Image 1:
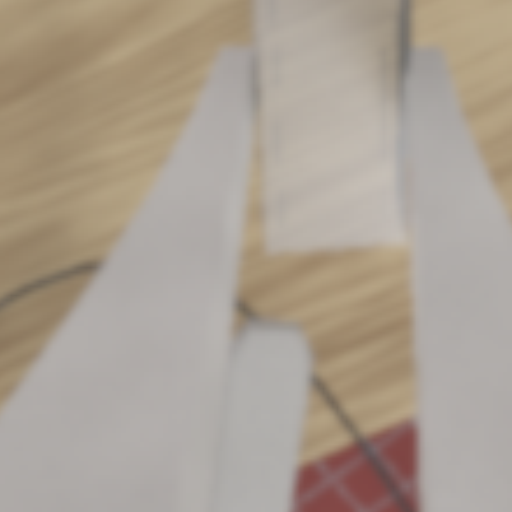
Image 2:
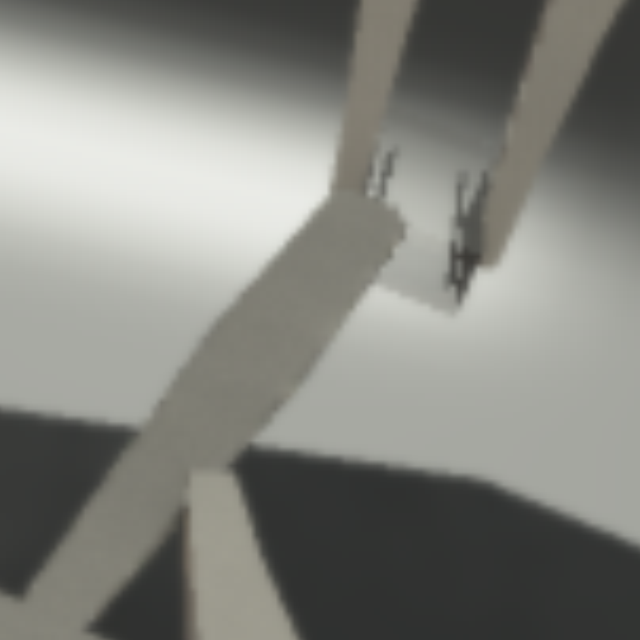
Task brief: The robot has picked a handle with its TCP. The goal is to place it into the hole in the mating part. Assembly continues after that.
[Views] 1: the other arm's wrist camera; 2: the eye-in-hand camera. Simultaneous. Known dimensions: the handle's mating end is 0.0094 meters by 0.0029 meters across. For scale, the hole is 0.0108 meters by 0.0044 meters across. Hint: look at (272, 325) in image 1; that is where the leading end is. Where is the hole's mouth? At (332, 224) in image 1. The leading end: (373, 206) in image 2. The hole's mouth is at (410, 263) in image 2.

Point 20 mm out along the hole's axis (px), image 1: (333, 368)
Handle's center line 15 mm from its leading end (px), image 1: (257, 434)
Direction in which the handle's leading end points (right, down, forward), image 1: [0.14, -0.86, -0.50]
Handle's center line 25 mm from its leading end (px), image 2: (326, 266)
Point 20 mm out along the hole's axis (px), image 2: (400, 327)
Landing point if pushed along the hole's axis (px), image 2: (377, 187)
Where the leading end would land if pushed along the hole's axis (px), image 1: (270, 271)
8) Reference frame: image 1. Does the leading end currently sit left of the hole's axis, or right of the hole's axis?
Left
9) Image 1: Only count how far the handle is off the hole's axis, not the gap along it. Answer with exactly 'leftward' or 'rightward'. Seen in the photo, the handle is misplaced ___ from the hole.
leftward
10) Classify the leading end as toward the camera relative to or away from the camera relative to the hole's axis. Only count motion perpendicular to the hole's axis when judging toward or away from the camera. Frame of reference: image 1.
Toward
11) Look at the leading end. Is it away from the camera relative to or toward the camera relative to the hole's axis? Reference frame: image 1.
Toward
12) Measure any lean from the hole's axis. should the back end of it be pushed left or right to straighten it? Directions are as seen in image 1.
right
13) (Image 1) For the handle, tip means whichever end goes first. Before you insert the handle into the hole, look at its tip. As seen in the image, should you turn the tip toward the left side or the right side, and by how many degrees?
The left side, 8 degrees
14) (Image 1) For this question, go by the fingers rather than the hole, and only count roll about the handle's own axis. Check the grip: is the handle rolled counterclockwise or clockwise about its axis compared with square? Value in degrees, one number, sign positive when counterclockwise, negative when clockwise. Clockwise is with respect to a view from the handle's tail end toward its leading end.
-18
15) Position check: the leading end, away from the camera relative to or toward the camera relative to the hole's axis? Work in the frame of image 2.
Toward
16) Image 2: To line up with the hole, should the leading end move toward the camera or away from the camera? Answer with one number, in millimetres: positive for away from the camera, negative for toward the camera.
8.2
